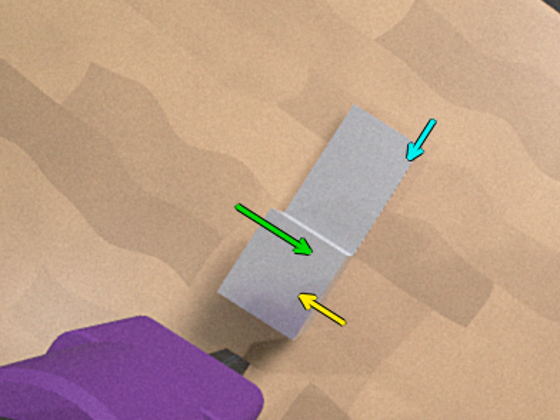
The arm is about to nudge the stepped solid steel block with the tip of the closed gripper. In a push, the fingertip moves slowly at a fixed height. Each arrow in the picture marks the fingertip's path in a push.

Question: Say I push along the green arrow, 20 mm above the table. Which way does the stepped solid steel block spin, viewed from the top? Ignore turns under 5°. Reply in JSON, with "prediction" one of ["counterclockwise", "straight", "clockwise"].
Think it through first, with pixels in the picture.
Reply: The push goes from (238, 206) to (308, 251).
In the picture, it goes mostly right.
The center of mass is at (306, 249).
The push's line passes through the center of mass.
Pushing right, through the center of mass, slides it with almost no turn.
Answer: {"prediction": "straight"}
